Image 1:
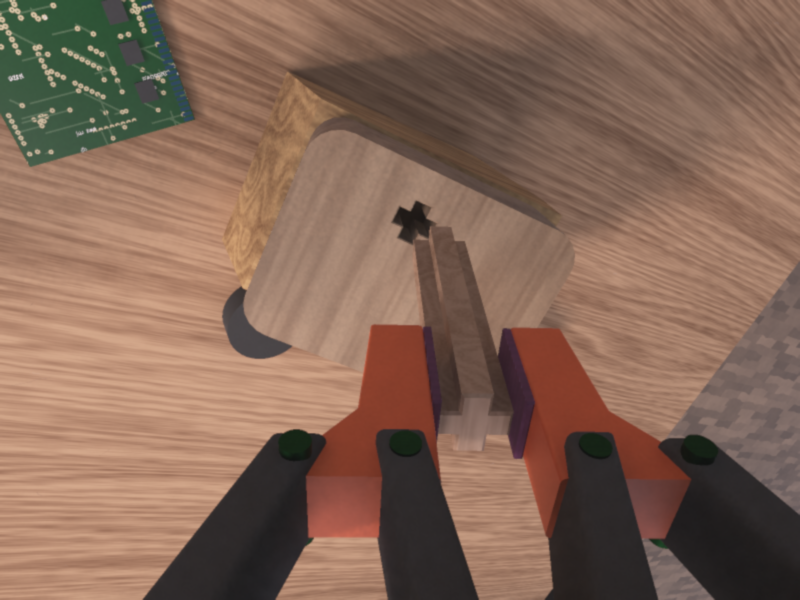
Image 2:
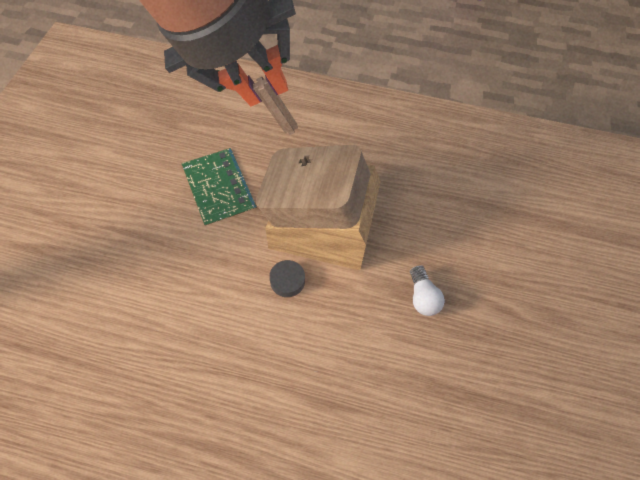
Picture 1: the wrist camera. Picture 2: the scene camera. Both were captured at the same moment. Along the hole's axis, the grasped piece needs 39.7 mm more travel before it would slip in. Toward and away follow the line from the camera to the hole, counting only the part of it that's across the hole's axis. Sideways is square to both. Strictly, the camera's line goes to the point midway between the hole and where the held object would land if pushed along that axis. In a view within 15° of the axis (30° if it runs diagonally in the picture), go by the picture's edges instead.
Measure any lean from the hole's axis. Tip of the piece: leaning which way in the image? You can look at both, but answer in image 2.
Right
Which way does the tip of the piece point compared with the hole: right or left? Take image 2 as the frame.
Right
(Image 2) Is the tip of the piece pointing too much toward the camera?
No
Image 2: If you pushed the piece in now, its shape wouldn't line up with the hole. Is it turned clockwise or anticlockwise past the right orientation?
It's turned anticlockwise past it.
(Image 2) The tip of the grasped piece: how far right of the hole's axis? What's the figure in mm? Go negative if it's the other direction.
2.9
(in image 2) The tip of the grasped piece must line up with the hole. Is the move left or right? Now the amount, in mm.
left, 2.9 mm
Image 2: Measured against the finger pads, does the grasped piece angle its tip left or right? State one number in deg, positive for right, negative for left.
0
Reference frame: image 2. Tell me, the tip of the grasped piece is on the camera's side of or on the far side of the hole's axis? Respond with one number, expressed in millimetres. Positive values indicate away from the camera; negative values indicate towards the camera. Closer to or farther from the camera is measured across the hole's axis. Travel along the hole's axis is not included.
3.6
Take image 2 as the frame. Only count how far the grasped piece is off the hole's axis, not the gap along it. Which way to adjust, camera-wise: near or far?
Near.
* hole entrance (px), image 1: [414, 222]
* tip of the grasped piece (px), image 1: [438, 248]
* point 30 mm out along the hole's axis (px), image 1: [425, 252]
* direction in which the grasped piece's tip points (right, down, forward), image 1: [-0.03, -0.53, 0.84]
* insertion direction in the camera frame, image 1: [-0.07, -0.39, 0.92]
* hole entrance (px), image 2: [305, 160]
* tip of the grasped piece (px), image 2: [291, 128]
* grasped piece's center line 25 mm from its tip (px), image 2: [280, 112]
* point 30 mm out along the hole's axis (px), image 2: [293, 139]
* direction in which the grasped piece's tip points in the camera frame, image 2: [0.34, 0.38, 0.86]
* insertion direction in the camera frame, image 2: [0.34, 0.53, 0.78]
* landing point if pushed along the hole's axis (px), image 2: [306, 156]
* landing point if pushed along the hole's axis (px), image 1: [421, 210]
